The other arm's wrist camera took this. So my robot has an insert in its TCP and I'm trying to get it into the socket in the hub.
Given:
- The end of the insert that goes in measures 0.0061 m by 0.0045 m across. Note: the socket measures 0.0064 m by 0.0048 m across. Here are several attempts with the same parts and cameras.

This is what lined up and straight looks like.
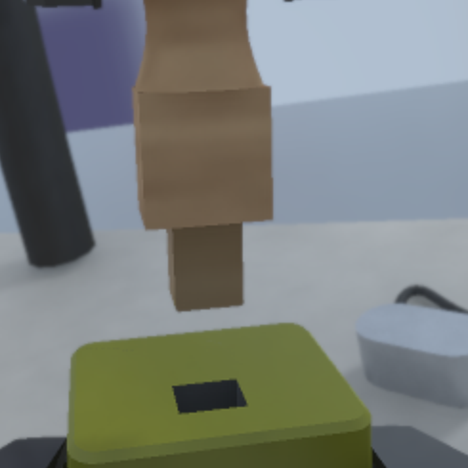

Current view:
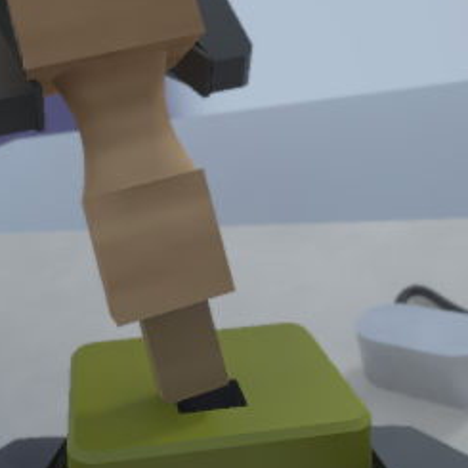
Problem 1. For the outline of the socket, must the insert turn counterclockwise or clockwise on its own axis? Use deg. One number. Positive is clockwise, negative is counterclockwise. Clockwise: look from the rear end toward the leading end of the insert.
6
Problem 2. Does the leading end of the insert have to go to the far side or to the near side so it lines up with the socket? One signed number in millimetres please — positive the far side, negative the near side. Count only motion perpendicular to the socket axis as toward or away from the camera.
1
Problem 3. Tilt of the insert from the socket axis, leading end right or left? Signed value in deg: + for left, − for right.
-13
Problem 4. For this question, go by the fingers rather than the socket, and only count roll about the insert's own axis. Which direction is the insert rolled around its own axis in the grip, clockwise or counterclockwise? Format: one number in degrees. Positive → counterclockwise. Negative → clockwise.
-13
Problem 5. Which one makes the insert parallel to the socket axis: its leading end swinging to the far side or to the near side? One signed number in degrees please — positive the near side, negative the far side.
-13

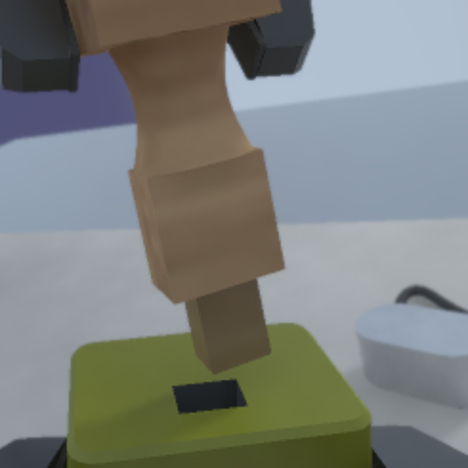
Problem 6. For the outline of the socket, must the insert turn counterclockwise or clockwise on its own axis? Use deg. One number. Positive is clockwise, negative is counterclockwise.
11
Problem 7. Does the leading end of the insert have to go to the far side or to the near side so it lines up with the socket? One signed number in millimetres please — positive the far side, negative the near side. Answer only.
-2
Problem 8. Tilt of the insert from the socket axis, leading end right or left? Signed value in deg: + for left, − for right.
-9
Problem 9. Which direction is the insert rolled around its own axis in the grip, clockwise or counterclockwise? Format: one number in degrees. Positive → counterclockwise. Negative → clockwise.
0
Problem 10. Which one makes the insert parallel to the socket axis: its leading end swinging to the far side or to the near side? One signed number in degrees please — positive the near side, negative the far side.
-2

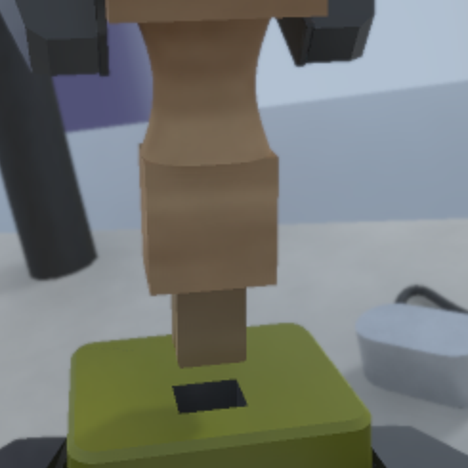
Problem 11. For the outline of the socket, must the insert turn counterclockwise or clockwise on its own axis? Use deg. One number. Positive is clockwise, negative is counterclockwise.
-1
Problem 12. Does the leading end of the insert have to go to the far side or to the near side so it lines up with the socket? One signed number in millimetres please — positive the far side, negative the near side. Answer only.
0
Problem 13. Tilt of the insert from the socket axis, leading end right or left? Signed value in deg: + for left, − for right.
1
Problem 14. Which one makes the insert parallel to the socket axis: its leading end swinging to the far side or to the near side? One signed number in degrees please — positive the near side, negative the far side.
5

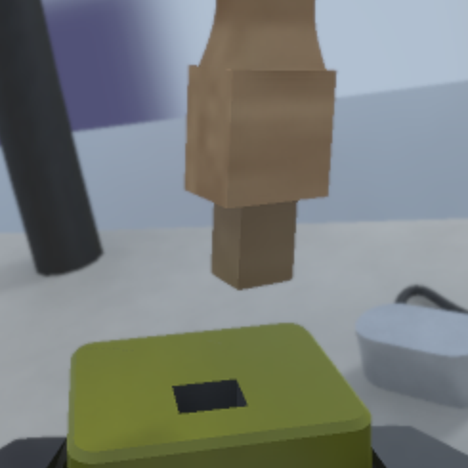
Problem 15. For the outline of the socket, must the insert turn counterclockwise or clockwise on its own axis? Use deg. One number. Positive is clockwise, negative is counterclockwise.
21
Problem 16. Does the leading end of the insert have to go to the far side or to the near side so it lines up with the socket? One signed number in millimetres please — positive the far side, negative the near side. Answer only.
-2
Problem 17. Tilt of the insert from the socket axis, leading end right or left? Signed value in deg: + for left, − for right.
4
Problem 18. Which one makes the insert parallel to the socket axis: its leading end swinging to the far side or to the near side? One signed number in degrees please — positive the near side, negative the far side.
-1

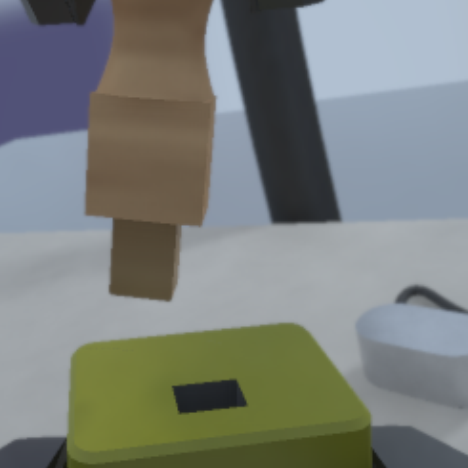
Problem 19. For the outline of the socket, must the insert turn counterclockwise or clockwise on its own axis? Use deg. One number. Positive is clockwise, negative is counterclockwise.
-15
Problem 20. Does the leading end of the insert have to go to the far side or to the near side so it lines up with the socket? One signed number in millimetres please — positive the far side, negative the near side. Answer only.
-5
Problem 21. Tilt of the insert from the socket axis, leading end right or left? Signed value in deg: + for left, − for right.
6
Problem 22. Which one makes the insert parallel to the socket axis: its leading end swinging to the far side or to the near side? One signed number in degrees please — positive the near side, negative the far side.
0

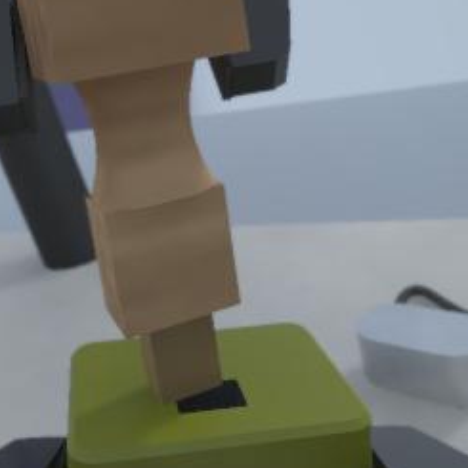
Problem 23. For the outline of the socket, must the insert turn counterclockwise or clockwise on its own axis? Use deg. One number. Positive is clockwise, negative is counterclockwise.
12
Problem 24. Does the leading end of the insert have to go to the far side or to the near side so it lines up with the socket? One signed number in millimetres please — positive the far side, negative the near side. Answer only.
-1
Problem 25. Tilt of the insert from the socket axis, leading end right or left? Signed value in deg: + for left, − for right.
-6
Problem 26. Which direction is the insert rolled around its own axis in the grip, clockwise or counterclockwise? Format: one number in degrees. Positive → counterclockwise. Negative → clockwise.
12
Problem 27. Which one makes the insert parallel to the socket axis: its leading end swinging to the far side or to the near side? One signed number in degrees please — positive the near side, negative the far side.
2
